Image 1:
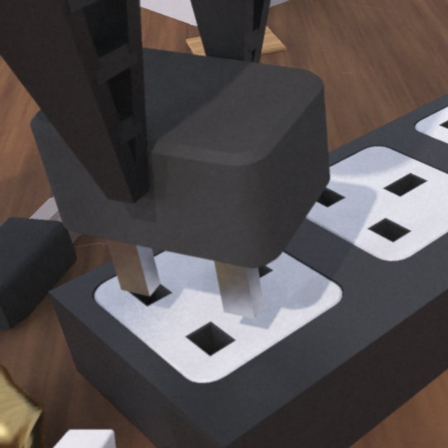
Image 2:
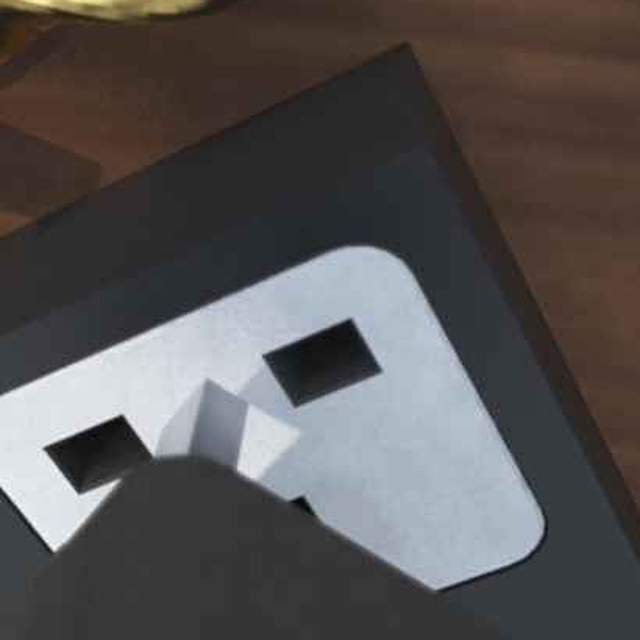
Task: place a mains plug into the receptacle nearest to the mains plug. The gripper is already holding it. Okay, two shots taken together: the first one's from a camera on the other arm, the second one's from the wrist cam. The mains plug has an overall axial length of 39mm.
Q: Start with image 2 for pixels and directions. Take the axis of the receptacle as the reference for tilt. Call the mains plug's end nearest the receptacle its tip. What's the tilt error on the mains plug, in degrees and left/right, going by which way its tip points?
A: 3.2° right
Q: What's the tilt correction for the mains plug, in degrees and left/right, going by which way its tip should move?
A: 3.2° left
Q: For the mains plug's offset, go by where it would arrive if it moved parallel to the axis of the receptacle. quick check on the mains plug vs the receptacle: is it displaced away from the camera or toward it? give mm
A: away from the camera, 0.6 mm
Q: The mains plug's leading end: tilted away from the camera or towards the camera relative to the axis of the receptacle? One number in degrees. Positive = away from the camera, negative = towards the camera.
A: -0.7
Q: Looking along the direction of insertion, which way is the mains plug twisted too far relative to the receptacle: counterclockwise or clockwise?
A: counterclockwise
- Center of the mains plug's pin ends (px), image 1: [214, 268]
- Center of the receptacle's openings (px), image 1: [217, 291]
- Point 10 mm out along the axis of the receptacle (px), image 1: [209, 253]
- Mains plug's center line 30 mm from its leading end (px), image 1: [189, 139]
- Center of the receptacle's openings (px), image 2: [260, 487]
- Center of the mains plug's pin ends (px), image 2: [227, 550]
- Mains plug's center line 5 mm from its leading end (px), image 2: [219, 595]
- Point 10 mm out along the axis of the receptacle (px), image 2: [254, 568]
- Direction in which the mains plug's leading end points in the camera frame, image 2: [0.09, -0.50, 0.86]
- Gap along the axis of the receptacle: 7.6 mm
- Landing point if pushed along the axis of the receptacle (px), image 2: [233, 490]
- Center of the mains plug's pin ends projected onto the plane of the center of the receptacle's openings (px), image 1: [221, 298]
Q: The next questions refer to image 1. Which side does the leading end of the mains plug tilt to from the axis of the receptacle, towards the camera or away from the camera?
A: Away
